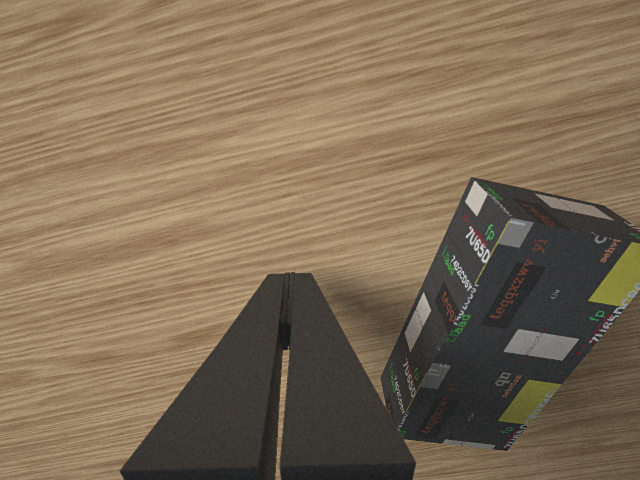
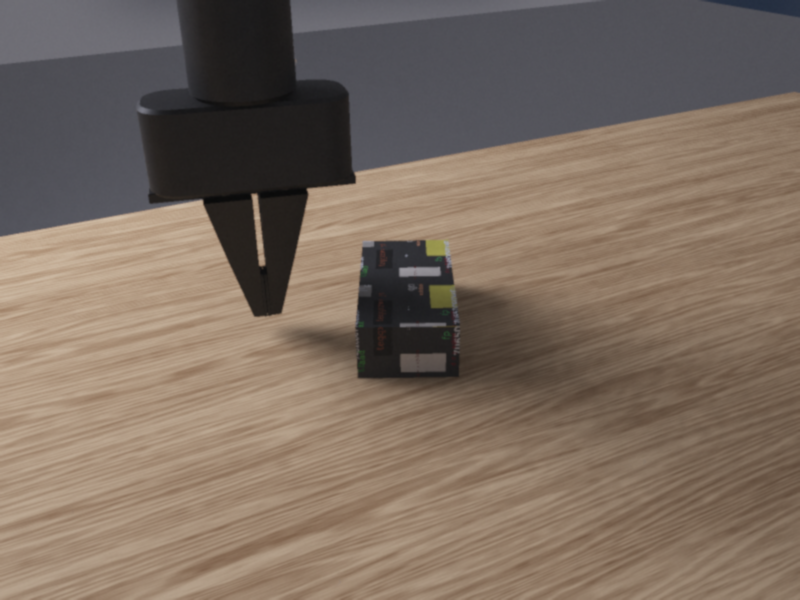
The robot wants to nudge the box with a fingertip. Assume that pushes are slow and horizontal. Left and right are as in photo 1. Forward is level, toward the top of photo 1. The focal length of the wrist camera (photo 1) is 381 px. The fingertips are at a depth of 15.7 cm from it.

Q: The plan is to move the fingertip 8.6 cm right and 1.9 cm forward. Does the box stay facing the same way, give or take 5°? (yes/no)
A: no
